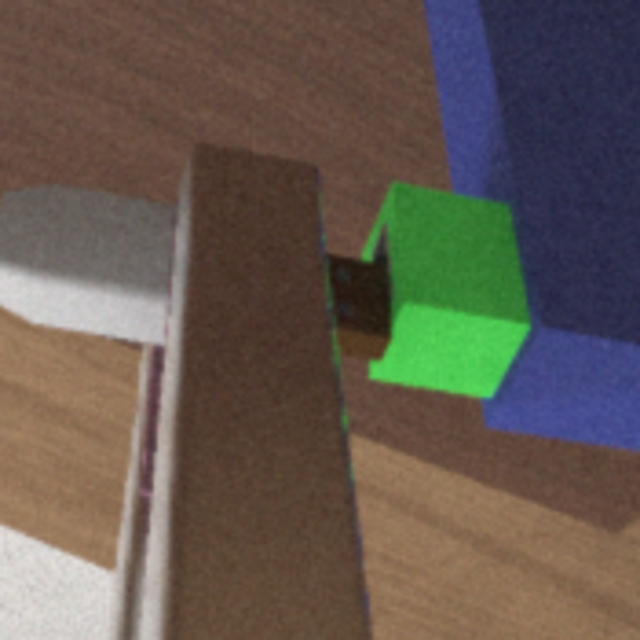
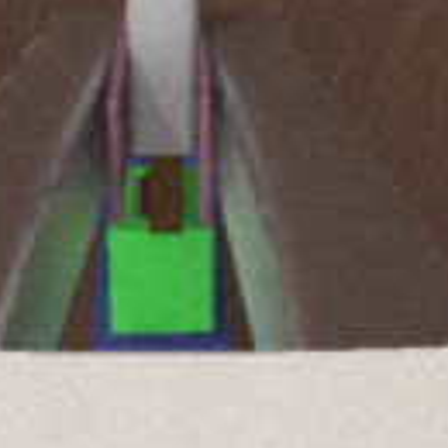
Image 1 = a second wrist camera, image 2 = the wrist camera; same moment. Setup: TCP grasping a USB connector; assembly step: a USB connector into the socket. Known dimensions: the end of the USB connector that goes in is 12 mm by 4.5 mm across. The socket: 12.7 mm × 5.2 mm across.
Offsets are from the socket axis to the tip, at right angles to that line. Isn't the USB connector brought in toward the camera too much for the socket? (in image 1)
Yes

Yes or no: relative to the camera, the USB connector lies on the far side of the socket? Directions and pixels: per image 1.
No

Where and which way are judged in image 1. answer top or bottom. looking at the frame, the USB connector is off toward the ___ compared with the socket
bottom
